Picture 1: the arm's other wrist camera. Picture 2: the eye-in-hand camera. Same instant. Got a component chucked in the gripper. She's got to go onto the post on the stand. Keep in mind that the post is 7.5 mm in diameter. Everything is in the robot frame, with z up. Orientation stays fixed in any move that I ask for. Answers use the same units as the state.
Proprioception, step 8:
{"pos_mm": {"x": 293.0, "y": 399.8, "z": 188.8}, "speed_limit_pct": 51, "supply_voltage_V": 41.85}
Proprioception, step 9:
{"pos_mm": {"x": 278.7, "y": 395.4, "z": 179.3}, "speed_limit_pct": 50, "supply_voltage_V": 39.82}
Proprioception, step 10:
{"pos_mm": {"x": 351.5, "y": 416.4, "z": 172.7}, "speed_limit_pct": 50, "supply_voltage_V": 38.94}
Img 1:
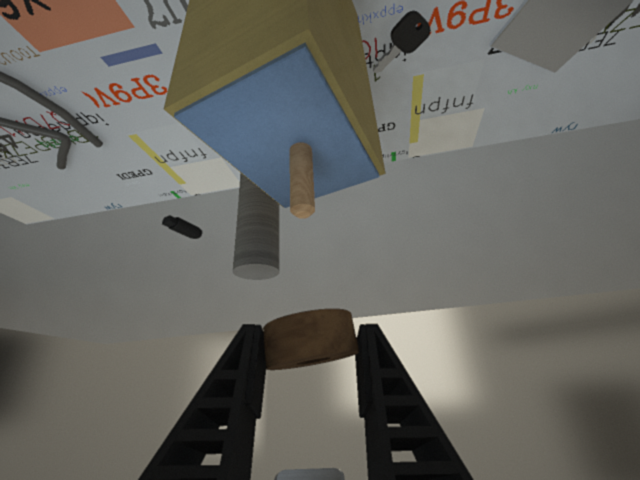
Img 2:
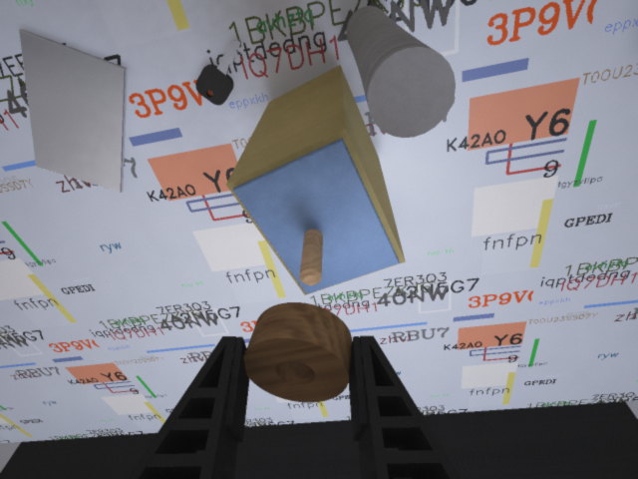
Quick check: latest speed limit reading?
50%
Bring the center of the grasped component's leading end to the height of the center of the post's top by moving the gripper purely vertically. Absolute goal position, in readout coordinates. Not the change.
{"x": 351.5, "y": 416.4, "z": 143.1}
